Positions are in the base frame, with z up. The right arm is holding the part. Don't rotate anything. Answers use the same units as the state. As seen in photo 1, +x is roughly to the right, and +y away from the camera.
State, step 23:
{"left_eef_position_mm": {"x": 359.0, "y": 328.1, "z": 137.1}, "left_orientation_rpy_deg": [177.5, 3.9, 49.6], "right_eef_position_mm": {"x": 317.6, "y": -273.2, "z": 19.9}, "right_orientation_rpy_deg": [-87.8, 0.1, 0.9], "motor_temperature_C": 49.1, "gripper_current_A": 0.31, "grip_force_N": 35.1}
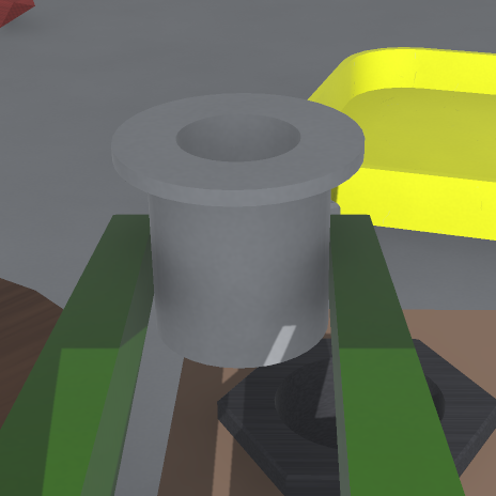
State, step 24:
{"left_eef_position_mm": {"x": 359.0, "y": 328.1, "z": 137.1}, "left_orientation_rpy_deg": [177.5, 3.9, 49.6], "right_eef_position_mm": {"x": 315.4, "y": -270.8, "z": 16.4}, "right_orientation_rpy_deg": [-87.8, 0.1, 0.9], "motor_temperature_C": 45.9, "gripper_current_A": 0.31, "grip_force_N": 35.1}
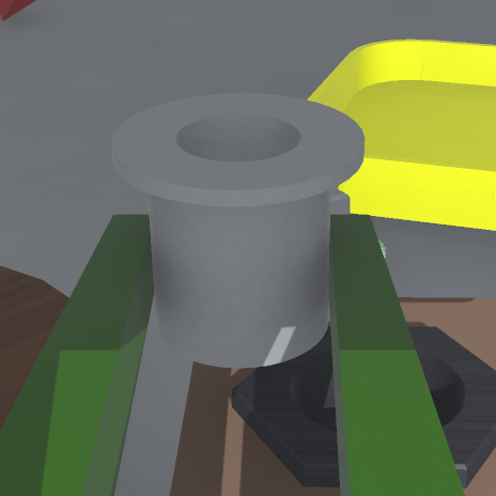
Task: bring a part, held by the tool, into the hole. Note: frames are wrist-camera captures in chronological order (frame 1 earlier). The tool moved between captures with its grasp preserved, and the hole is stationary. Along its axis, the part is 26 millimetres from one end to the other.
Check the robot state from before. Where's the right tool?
{"x": 315.4, "y": -270.8, "z": 16.4}
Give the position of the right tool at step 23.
{"x": 317.6, "y": -273.2, "z": 19.9}
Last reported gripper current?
0.31 A
